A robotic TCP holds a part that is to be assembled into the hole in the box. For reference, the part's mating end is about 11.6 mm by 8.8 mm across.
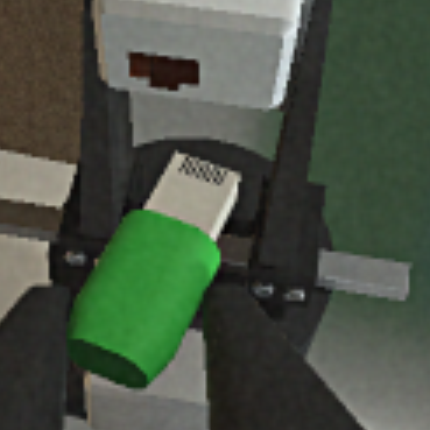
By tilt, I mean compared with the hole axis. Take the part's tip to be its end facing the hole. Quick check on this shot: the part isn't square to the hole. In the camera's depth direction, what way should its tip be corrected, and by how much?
Toward the camera, 8°
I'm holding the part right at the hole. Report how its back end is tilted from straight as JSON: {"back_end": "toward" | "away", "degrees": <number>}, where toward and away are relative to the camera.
{"back_end": "toward", "degrees": 8}
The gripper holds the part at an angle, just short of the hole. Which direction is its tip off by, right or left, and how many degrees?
Right, 14 degrees
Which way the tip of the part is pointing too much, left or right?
It points too much to the right.
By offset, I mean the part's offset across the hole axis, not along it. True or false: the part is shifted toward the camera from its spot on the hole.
False
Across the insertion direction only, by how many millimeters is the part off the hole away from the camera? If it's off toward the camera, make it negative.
+11.8 mm
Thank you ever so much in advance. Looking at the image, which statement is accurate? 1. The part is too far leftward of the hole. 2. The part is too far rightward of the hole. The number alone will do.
2
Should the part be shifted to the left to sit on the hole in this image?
Yes
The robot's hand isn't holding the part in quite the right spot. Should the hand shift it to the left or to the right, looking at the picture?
It should shift it to the left.
